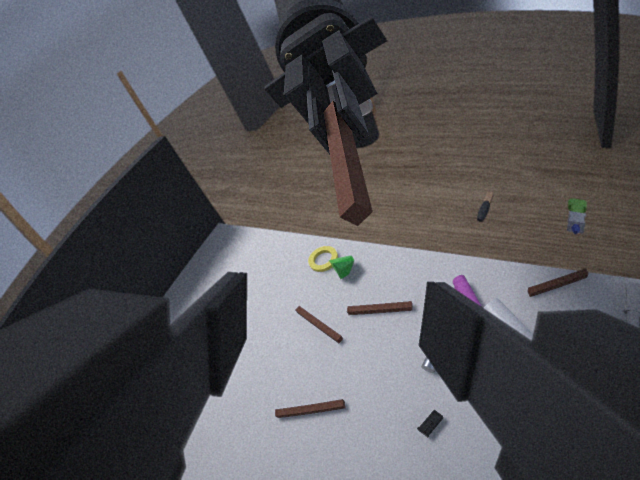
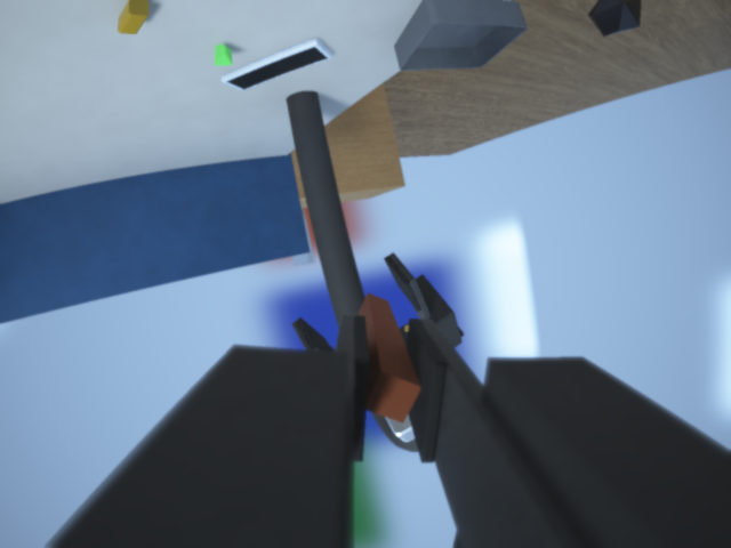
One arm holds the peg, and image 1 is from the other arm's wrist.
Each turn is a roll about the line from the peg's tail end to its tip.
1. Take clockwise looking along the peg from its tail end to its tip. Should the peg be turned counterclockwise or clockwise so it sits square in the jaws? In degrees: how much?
20° counterclockwise

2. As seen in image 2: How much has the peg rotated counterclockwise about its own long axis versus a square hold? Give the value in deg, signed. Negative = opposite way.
-20
